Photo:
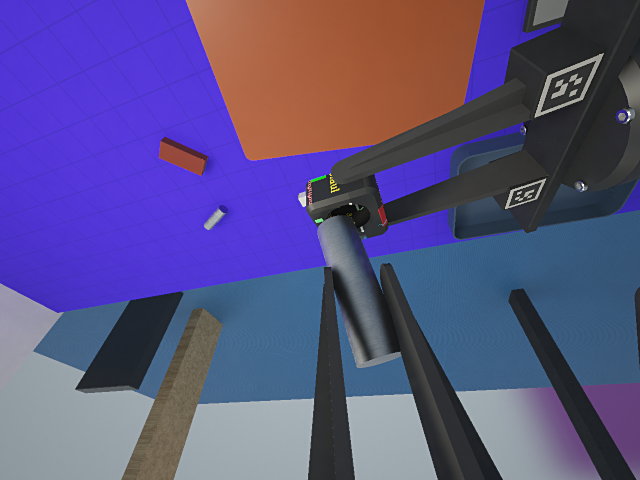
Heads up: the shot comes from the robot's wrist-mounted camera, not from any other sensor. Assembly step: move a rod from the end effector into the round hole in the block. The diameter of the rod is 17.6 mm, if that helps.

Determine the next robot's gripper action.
Swing the rod's tail end 11 degrees left, pivoting on its tip. Move the rod 6.7 mm right and 0.8 mm closer to the camera. Then slide it straight in.
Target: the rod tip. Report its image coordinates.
(335, 228)
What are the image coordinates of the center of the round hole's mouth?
(349, 220)
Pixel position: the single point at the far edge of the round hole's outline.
(350, 232)
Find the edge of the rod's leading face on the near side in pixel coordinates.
(333, 216)
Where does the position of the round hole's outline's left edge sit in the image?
(328, 222)
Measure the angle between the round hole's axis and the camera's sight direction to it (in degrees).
53 degrees
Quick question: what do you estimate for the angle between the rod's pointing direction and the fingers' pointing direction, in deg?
23 degrees
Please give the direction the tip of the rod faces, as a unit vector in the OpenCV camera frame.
[-0.24, -0.80, 0.54]
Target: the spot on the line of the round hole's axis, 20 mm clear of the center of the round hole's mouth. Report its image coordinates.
(354, 258)
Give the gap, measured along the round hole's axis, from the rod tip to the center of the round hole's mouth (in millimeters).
2.8 mm
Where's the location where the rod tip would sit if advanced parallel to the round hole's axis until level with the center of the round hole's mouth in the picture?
(335, 223)
